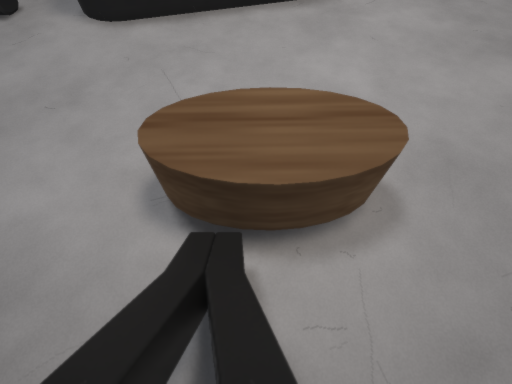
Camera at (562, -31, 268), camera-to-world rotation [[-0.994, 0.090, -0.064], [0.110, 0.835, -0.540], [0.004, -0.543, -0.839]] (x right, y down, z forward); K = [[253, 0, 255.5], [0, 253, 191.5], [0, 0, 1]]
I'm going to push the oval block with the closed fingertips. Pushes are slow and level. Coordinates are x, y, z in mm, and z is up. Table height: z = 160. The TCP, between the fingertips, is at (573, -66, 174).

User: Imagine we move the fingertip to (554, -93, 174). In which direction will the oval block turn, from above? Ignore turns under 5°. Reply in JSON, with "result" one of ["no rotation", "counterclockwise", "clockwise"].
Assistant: {"result": "no rotation"}
